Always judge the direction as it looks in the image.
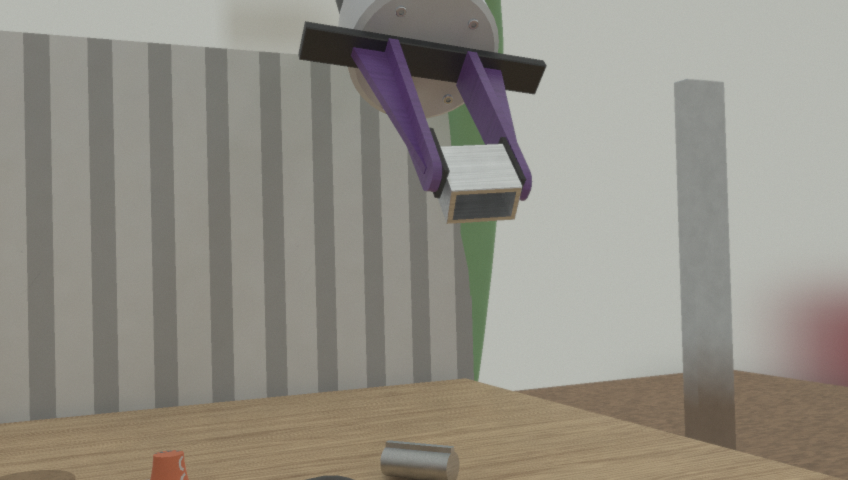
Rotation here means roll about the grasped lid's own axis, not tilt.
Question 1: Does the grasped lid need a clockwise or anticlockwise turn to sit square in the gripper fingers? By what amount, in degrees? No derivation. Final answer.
11° clockwise
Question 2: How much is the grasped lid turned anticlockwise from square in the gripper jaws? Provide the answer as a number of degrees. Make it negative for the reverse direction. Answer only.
11
